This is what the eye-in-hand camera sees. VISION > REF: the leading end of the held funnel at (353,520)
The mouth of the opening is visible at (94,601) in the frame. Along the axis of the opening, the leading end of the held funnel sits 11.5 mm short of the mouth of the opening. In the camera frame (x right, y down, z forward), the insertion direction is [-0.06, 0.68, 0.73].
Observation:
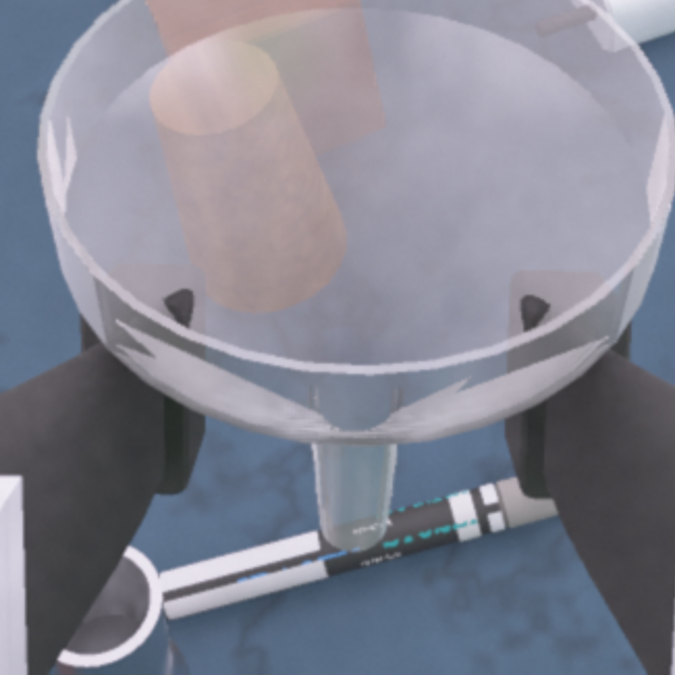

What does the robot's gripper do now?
Move the held funnel 34.2 mm left and 1.6 mm to the near side. Then push it straight in.
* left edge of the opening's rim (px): (38,607)
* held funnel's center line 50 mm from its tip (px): (358,274)
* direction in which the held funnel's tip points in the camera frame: [-0.03, 0.69, 0.72]
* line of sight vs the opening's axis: 27°
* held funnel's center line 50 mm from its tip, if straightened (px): (373,280)
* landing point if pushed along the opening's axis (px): (350,562)
